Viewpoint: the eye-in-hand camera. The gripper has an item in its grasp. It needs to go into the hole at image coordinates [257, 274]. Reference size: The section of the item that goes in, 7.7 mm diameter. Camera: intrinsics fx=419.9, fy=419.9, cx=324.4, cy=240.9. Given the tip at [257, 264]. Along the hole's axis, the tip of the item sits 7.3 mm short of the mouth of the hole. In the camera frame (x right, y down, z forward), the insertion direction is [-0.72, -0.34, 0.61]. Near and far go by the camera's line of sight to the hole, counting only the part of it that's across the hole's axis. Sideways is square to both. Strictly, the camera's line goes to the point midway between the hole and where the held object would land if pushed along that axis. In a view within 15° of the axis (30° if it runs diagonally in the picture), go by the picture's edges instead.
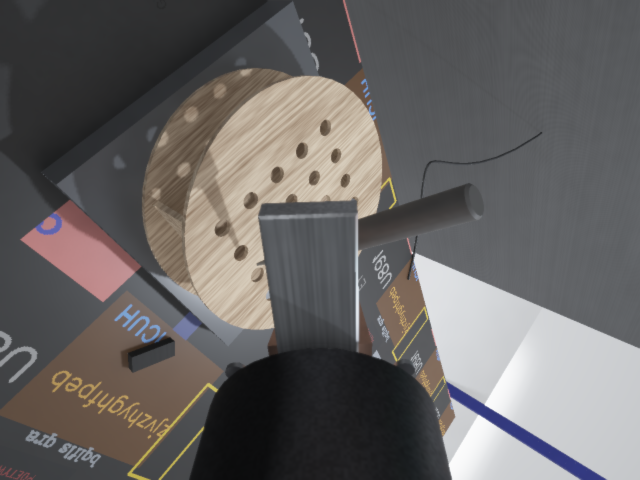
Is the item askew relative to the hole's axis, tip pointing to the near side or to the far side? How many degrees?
Far side, 19°

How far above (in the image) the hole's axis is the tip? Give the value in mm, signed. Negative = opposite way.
4.5

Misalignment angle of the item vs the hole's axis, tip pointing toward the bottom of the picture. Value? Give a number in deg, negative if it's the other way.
27

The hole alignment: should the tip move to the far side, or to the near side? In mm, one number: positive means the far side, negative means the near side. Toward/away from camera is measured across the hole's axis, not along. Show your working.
Tip at [257, 264], hole at [257, 274]
Gap along the axis ≈ 7.3 mm
Pushed straight in, it lands at [248, 258]
Its miss has a component of 16.2 px to the near side
Scale that way ≈ 1.36 px/mm
Offset = 16.2 / 1.36 = 11.9 mm
Answer: 11.9
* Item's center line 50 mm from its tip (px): [330, 243]
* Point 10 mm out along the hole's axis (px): [269, 282]
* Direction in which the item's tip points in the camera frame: [-0.71, 0.21, 0.67]
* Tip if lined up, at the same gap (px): [266, 280]
